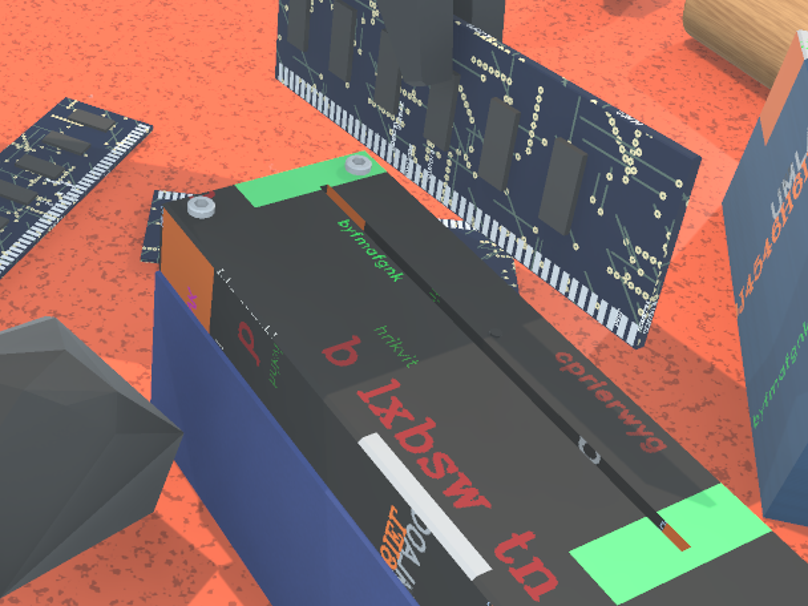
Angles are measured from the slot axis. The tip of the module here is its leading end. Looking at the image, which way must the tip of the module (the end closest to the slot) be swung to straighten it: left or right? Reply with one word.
left

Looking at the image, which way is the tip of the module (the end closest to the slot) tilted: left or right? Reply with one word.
right

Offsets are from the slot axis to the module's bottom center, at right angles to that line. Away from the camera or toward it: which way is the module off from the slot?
away

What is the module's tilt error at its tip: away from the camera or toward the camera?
The tip is off by 4° toward the camera.

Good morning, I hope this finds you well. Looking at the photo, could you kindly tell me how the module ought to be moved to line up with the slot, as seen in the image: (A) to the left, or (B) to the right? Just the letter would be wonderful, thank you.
B

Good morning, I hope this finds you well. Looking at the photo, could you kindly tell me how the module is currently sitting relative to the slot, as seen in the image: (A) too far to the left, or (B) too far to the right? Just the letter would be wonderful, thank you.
A

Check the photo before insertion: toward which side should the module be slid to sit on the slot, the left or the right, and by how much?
The right, 14 mm
